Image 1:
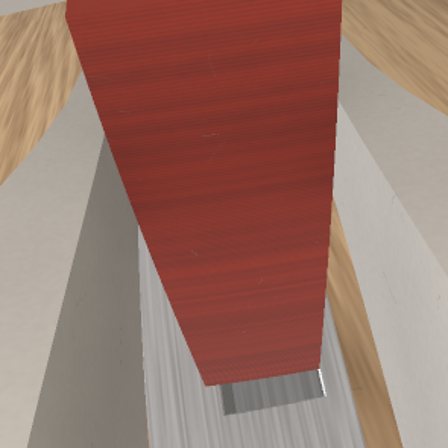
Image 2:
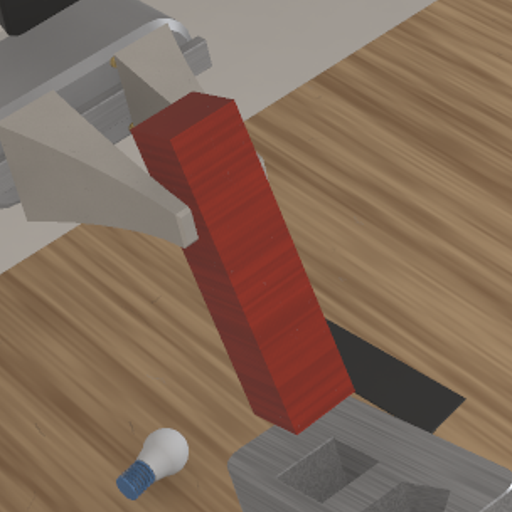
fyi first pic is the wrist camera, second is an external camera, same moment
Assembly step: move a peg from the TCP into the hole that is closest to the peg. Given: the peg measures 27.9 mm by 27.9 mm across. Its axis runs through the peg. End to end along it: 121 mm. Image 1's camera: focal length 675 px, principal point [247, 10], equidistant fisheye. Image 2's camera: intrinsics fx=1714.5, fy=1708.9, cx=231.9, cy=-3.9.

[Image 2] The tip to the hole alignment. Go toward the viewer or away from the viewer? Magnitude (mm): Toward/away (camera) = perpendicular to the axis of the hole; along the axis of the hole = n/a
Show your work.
Image 2: tip at [304, 403], hole at [327, 468]
Image 1: tip at [254, 328], hole at [266, 361]
Let g be the gap along the axis, d the offset away from image 2's camera, and s the offset to the right in image 2
s ≈ -0.7 mm
In image 2 it looks 24.5 mm out along the axis: 0.84 g + 0.54 d = 24.5
In image 1 it looks 9.2 mm out along the axis: 0.37 g - 0.76 d + 0.54 s = 9.2
Solving: g = 28.4 mm, d = 1.2 mm
So: Toward, 1.2 mm

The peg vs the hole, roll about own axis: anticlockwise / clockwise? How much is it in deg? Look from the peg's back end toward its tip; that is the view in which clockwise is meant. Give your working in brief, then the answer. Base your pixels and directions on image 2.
Across its tip, its midline runs from [275, 424] to [332, 381]
Matched to the hole, that would run from [275, 425] to [332, 381]
So it's rolled about 1° clockwise
So: Clockwise, 1 deg

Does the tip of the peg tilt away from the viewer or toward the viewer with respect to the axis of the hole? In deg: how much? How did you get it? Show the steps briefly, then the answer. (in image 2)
If it were straight, the peg would be seen about 59° from end-on
It's seen about 60° from end-on
Its back end leans 60 - 59 = 1° away from the viewer, so its tip points toward the viewer
So: Toward, 1 deg

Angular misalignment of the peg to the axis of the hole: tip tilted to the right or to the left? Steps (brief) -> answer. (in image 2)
Tip at [304, 403]
50 mm back along its center line: [255, 287]
If it were straight, that would be at [265, 284]
The difference has a component of 11.2 px to the left
At about 2.82 px/mm, that's 11.2 / 2.82 = 4.0 mm
Its back end leans asin(4.0 / 50) = 5° that way, so its tip points to the right
So: Right

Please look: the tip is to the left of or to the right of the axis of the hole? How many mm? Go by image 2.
Left, 0.7 mm

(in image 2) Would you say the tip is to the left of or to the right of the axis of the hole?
Left
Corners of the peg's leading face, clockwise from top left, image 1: [193, 287], [299, 271], [319, 369], [205, 386]
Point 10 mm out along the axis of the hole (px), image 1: [261, 349]
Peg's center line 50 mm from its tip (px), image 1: [239, 233]
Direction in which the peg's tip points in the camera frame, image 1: [0.07, 0.75, 0.66]
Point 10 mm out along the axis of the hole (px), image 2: [320, 446]
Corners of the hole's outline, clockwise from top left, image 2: [275, 477], [332, 437], [379, 460], [321, 502]
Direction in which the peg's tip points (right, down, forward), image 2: [0.36, 0.89, 0.28]
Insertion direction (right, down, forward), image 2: [0.28, 0.91, 0.29]
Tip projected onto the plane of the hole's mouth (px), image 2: [325, 467]
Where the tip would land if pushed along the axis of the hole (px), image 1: [266, 365]
